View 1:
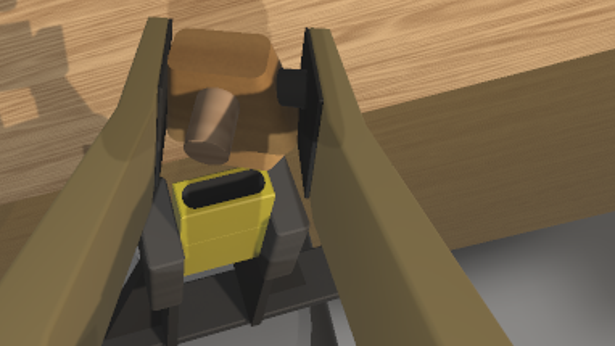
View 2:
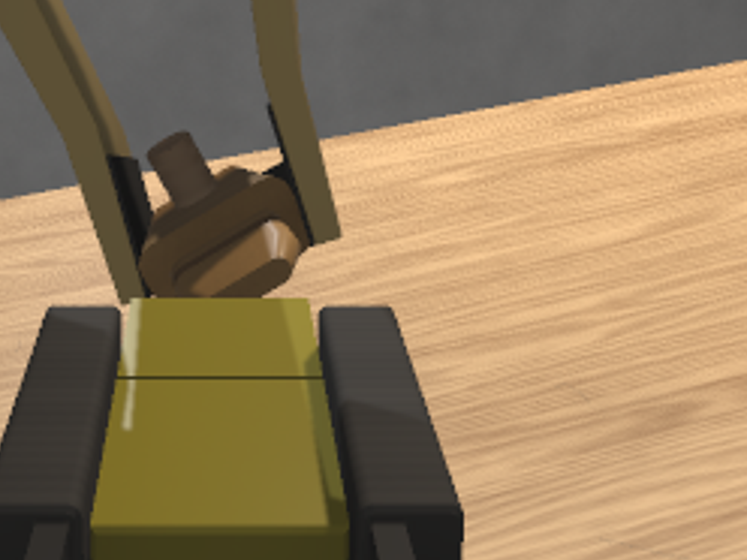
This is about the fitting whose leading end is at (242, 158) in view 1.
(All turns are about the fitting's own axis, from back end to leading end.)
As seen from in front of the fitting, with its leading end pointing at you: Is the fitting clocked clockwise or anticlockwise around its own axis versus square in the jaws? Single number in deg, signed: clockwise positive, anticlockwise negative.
-10

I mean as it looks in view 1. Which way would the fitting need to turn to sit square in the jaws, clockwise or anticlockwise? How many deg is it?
Anticlockwise, 10°

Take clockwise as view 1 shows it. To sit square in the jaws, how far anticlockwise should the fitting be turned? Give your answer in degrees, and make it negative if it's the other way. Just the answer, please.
10
